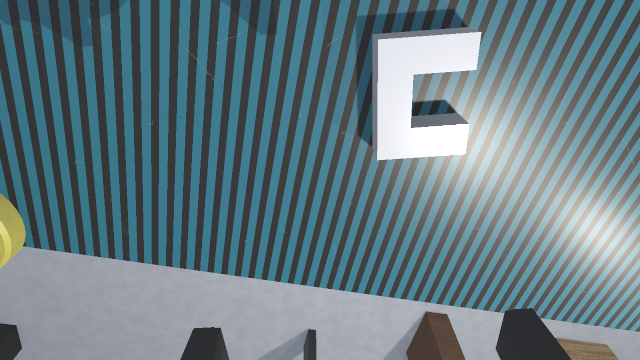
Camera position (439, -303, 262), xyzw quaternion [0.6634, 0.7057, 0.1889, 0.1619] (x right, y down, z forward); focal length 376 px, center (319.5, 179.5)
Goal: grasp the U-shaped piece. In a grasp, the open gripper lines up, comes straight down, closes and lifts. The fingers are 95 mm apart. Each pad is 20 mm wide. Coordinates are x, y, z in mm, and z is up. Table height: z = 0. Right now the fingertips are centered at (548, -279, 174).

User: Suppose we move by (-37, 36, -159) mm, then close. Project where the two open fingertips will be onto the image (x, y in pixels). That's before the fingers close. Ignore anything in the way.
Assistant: (322, 106) and (463, 97)

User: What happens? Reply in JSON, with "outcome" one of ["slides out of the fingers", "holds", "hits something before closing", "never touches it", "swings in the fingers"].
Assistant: {"outcome": "holds"}
